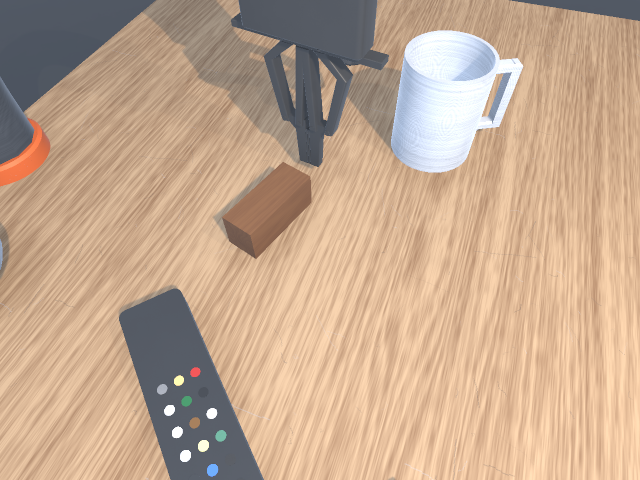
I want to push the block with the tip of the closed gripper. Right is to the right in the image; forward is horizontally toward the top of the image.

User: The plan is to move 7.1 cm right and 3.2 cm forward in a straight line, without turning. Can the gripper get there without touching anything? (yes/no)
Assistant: no
